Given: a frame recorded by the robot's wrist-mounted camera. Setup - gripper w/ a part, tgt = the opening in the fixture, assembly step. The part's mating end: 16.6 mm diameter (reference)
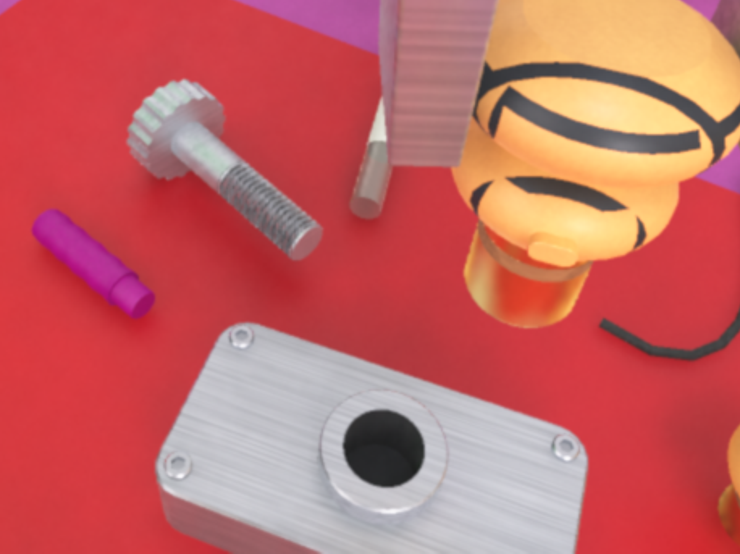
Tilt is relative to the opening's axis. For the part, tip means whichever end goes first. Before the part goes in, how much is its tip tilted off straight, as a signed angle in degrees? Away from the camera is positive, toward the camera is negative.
-4°
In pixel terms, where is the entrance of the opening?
(384, 447)
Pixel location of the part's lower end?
(518, 284)
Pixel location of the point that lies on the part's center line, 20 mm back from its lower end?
(554, 188)
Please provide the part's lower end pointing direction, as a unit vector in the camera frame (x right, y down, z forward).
[-0.08, 0.73, 0.68]
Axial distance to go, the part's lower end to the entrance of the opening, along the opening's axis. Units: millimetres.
63 mm
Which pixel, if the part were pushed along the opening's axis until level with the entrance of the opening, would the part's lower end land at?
(452, 468)
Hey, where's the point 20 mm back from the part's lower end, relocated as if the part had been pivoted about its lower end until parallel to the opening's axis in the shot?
(550, 196)
